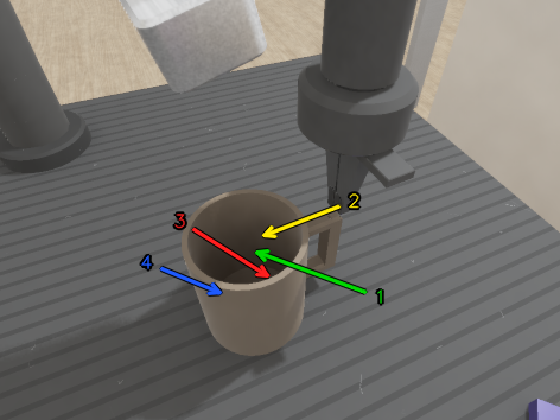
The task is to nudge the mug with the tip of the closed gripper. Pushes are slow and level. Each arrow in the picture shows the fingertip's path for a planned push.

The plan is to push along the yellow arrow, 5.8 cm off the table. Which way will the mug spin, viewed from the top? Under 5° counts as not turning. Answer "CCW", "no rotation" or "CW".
CCW
